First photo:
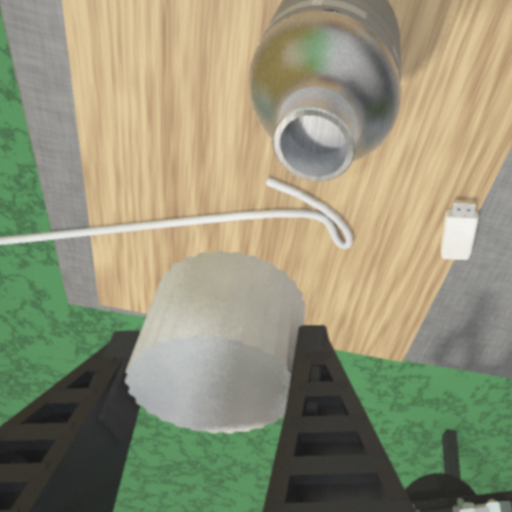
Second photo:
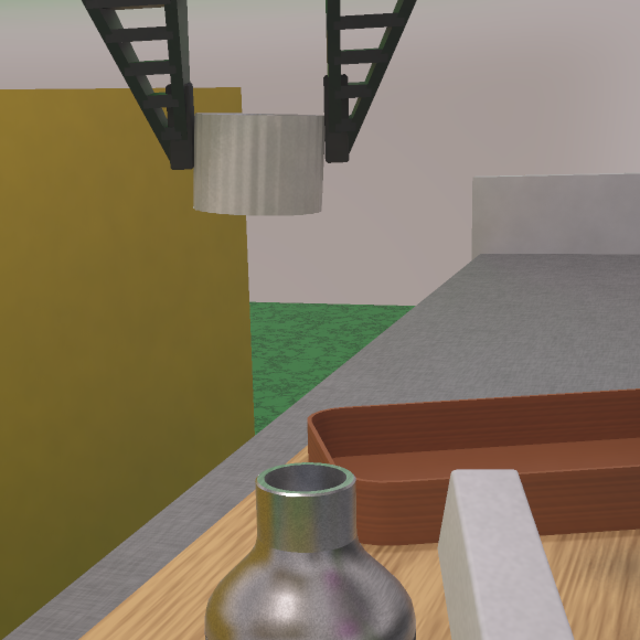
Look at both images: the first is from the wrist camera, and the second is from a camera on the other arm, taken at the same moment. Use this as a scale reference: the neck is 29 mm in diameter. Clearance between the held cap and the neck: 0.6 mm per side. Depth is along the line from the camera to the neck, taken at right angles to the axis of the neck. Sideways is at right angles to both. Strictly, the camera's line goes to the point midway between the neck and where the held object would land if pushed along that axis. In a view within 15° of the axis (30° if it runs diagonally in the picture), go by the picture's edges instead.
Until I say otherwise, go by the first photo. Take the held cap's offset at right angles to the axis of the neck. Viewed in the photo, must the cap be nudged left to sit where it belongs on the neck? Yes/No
No

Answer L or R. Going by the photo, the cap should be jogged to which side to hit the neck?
R

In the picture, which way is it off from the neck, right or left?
left

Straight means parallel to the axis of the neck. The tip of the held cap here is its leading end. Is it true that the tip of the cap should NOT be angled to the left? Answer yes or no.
yes

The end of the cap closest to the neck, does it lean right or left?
It leans left.

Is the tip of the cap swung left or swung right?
It's swung left.

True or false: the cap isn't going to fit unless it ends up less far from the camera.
True
